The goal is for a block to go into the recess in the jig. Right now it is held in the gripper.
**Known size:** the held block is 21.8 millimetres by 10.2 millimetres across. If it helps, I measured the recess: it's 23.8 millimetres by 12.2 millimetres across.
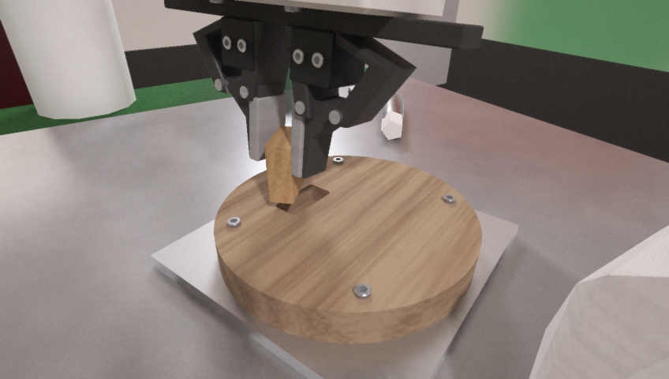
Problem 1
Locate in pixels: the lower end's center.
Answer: (287, 189)
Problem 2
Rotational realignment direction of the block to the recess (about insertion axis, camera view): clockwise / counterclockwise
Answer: clockwise
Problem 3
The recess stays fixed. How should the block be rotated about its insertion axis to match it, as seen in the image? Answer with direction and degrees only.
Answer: clockwise 27.5 degrees
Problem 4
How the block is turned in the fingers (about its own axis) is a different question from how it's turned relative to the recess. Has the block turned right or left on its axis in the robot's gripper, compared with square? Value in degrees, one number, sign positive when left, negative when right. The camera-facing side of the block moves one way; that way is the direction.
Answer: -27.5
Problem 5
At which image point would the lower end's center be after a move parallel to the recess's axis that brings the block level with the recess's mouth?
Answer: (288, 198)
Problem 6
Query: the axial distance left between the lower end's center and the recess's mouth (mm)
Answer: 4.7 mm
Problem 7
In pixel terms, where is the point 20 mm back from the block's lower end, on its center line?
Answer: (285, 146)
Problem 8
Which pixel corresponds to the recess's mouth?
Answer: (303, 198)
